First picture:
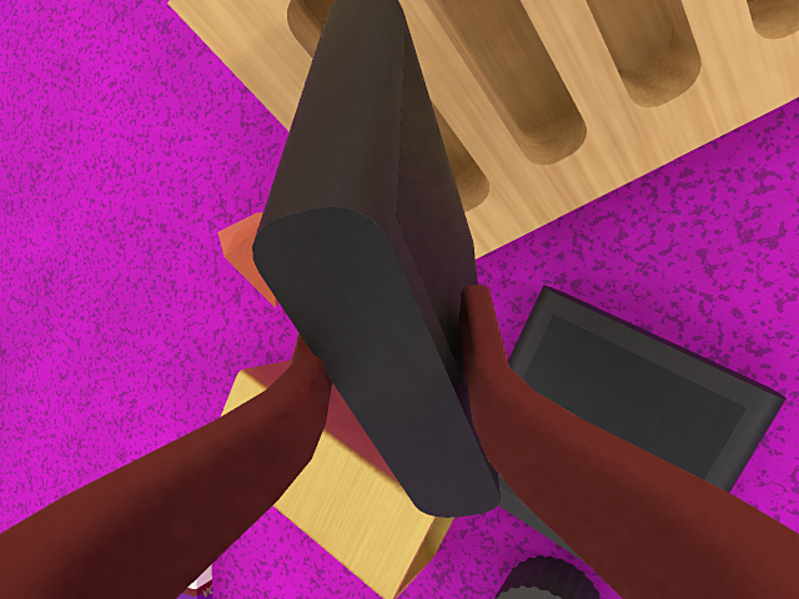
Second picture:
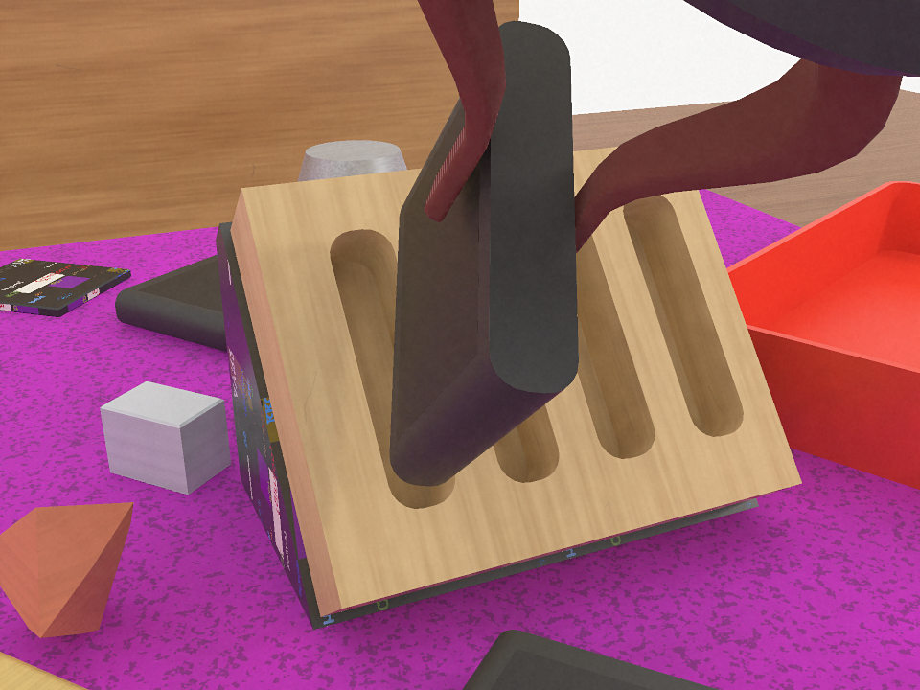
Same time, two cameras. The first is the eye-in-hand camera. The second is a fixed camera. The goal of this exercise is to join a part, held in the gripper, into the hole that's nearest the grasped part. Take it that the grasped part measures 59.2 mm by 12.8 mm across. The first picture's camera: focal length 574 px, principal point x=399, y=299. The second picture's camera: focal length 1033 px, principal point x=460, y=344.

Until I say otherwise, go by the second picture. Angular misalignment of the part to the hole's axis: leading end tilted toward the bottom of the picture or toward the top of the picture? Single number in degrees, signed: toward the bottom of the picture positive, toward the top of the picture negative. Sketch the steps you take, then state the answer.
Leading end at x=427, y=334
50 mm back along its center line: x=515, y=217
If it were straight, that would be at x=521, y=225
The difference has a component of 7.6 px toward the top of the picture
At about 6.1 px/mm, that's 7.6 / 6.1 = 1.2 mm
Its back end leans asin(1.2 / 50) = 1° that way, so its leading end points toward the bottom of the picture
Answer: 1
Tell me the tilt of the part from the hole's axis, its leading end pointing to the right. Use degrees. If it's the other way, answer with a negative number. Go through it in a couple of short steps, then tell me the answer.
Leading end at x=427, y=334
50 mm back along its center line: x=515, y=217
If it were straight, that would be at x=521, y=225
The difference has a component of 5.7 px to the left
At about 6.36 px/mm, that's 5.7 / 6.36 = 0.9 mm
Its back end leans asin(0.9 / 50) = 1° that way, so its leading end points to the right
Answer: 1
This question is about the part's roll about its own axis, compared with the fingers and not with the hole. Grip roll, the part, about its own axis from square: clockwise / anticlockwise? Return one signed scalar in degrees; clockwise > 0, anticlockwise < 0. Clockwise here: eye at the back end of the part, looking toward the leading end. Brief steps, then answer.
Across its leading end, its midline runs from x=394, y=330 to x=458, y=338
Square in the fingers, that would run from x=396, y=320 to x=457, y=347
So it's rolled about 18° anticlockwise
Answer: -18
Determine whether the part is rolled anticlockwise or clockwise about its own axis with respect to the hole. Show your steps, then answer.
Across its leading end, its midline runs from x=394, y=330 to x=458, y=338
Matched to the hole, that would run from x=395, y=339 to x=457, y=328
So it's rolled about 18° clockwise
Answer: Clockwise
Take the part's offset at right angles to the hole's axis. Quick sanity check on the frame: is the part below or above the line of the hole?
Above
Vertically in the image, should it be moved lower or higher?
Lower
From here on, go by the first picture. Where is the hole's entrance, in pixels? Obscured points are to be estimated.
x=399, y=114
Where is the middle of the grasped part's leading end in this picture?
x=411, y=153
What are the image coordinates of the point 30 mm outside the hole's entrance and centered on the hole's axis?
x=400, y=198
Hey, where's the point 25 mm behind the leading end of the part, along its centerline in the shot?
x=409, y=236
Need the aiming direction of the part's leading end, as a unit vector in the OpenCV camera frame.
[0.02, -0.71, 0.71]
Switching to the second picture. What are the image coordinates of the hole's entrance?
x=391, y=363
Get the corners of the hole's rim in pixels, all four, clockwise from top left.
x=324, y=234, x=387, y=226, x=462, y=498, x=396, y=514
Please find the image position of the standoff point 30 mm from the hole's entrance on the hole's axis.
x=432, y=314
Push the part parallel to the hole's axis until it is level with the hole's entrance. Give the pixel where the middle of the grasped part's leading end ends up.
x=403, y=361
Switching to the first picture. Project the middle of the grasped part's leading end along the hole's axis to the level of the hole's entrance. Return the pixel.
x=409, y=107
